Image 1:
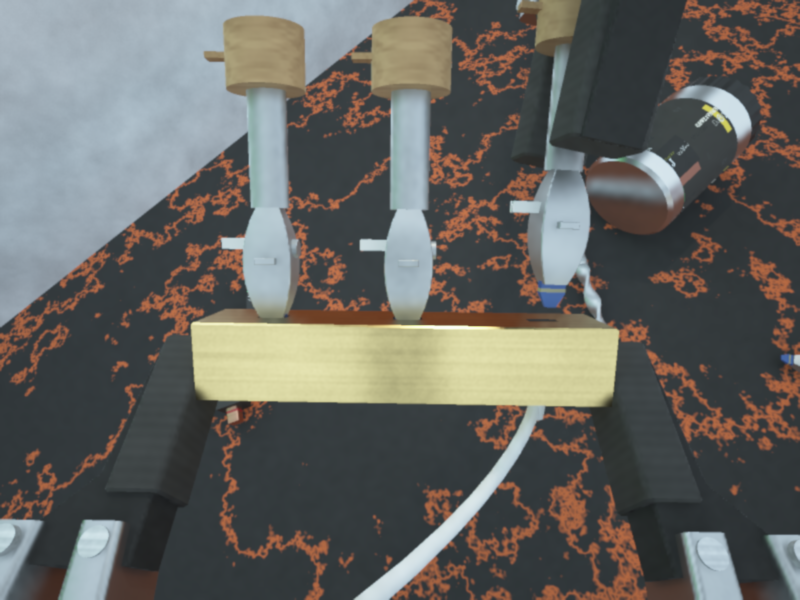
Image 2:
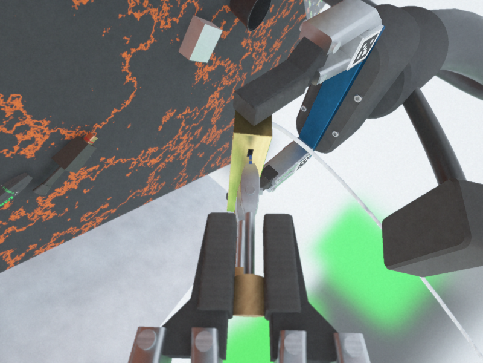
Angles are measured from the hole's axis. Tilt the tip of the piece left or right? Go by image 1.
Right

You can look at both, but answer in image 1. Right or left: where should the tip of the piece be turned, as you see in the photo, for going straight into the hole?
right

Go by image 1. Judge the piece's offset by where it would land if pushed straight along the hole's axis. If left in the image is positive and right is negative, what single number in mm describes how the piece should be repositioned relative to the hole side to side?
+1.4 mm
